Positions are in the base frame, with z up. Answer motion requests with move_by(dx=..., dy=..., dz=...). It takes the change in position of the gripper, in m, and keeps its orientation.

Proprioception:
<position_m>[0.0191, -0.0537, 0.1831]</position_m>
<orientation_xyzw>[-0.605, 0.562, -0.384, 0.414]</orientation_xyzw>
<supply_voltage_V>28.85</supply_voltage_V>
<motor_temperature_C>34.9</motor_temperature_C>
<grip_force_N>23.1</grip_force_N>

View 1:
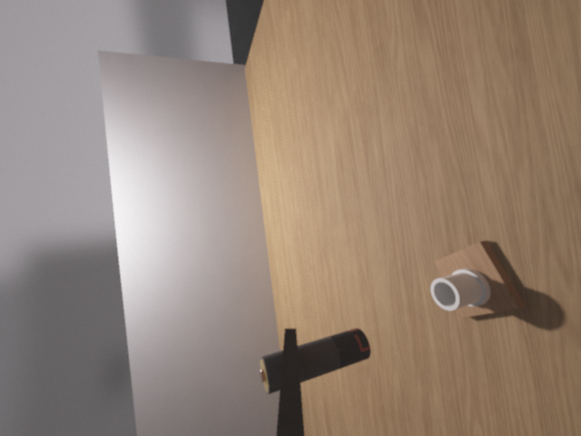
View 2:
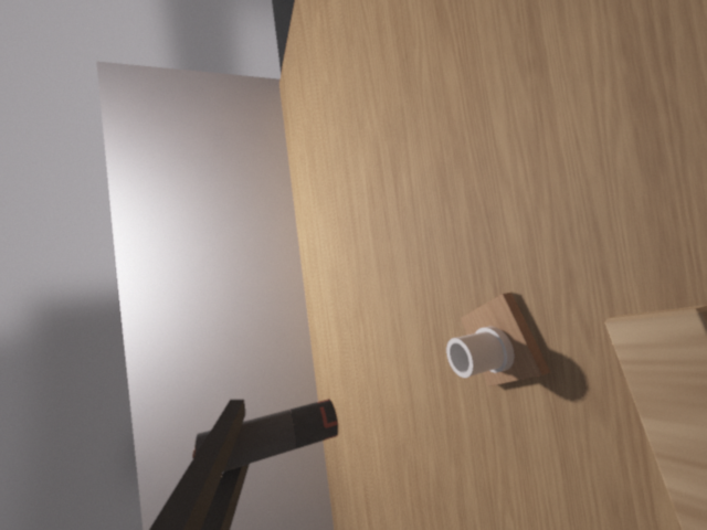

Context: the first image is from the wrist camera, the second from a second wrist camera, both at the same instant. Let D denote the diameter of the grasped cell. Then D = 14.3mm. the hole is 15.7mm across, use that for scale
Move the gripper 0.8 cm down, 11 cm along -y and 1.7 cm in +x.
move_by(dx=0.0170, dy=-0.1100, dz=-0.0080)
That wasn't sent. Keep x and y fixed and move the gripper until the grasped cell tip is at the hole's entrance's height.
move_by(dx=0.0000, dy=0.0000, dz=-0.0748)
